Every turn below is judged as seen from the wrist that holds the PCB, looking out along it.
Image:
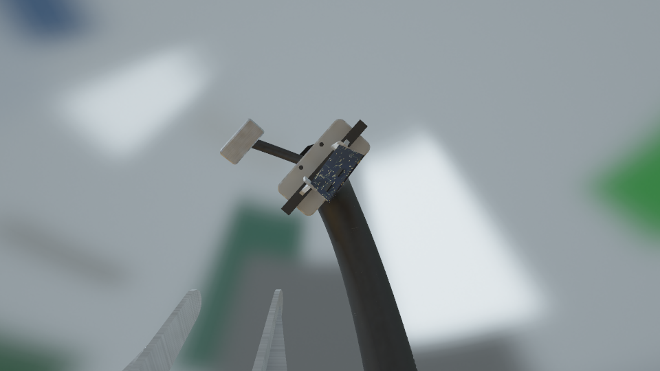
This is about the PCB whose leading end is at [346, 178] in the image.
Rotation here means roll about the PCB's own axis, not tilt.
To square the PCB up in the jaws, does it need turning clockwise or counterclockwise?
Counterclockwise
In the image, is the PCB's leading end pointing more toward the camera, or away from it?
Toward
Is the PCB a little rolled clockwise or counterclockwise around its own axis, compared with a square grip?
Clockwise
